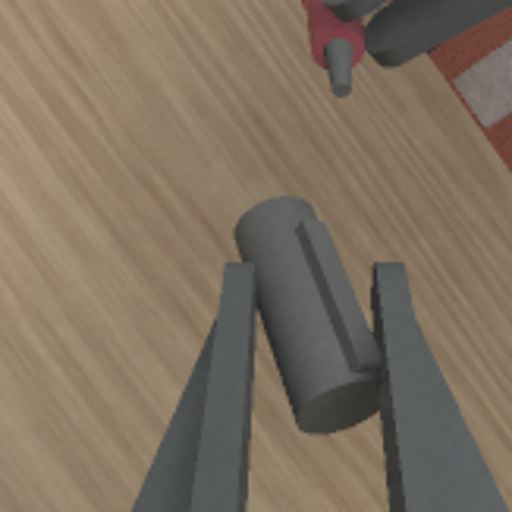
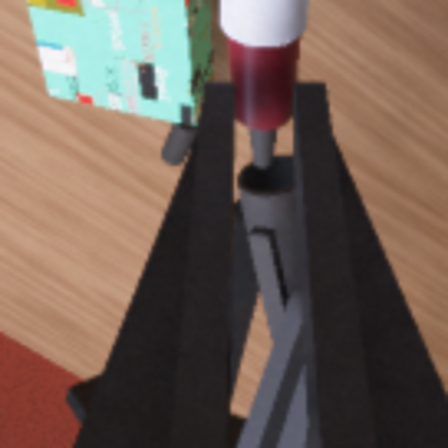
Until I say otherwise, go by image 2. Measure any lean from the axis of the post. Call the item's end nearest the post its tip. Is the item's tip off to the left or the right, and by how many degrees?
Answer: The left, 11°
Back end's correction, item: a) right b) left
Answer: b
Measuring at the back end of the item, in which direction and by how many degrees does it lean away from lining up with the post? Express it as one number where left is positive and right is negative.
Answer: -11°
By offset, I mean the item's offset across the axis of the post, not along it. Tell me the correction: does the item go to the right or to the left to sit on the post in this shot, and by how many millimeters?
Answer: To the left, 2 millimeters
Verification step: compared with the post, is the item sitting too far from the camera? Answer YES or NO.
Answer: YES
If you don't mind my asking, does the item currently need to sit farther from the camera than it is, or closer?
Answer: closer
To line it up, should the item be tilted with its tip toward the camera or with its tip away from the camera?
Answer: Tilt it 12° with its tip toward the camera.
